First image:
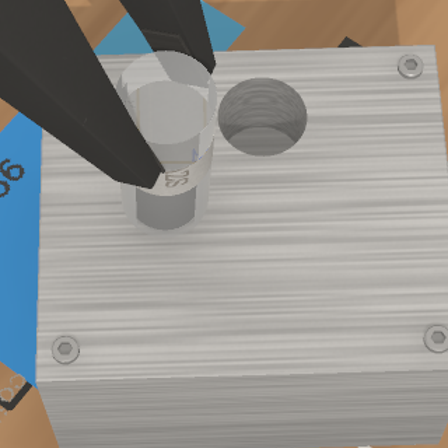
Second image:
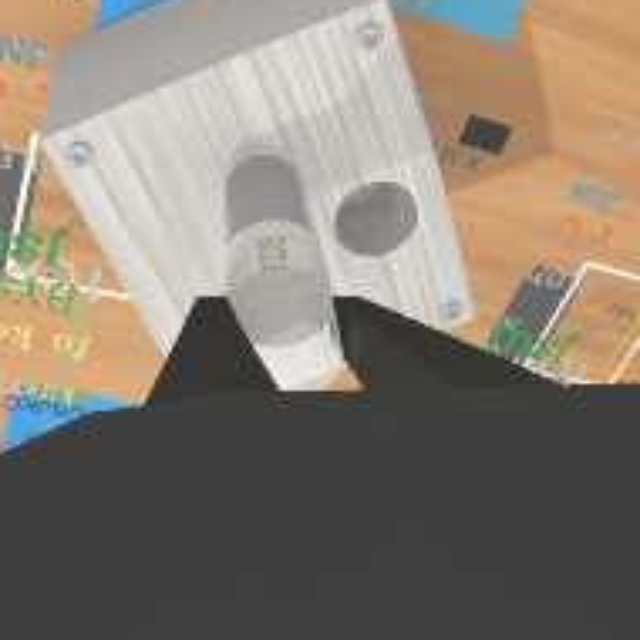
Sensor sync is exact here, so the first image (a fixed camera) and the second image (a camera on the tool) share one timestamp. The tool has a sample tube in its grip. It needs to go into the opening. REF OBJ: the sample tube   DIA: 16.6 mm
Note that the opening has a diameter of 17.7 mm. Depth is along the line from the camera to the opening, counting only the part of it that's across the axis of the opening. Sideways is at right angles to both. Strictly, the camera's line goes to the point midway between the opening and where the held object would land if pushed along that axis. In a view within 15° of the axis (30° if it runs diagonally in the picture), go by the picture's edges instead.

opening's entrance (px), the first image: (262, 116)
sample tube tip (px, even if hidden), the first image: (164, 198)
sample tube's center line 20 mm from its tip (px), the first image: (165, 159)
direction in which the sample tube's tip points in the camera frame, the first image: [-0.02, 0.38, 0.92]
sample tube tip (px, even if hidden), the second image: (262, 181)
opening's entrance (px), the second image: (376, 220)
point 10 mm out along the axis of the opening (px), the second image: (389, 247)
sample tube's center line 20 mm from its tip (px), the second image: (271, 246)
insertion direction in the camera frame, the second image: [0.01, -0.60, 0.80]
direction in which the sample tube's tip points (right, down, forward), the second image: [0.07, -0.66, 0.75]
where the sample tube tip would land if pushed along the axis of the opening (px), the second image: (260, 175)
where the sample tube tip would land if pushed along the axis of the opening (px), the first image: (165, 203)

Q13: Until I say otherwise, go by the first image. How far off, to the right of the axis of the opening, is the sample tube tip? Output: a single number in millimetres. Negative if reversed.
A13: -19.3

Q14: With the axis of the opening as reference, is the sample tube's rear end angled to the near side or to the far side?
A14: near side

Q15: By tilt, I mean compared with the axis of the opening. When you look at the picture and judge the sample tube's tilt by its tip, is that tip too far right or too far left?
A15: The tip is too far left.

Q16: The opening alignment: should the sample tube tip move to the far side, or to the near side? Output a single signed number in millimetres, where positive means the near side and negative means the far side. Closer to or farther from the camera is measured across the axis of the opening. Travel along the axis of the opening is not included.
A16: -18.4

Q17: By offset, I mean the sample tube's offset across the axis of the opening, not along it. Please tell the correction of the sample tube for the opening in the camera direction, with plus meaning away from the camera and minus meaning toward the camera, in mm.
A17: +18.4 mm

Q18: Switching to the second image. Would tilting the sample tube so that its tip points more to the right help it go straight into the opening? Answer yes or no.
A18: no

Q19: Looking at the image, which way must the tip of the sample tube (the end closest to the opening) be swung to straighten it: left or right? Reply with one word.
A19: left

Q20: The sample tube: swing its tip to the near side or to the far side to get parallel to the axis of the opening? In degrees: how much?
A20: 2° to the far side

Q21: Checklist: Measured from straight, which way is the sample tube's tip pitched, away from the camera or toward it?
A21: The tip is pitched 2° toward the camera.

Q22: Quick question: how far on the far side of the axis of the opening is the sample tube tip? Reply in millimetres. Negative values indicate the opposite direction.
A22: -19.6

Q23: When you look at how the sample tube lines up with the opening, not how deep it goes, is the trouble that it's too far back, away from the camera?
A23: No

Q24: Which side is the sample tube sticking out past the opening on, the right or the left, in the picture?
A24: left
